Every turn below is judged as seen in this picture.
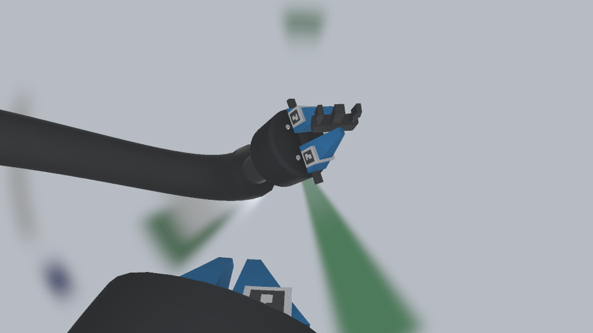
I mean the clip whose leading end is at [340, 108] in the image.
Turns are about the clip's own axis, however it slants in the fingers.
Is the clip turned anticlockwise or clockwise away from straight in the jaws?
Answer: clockwise
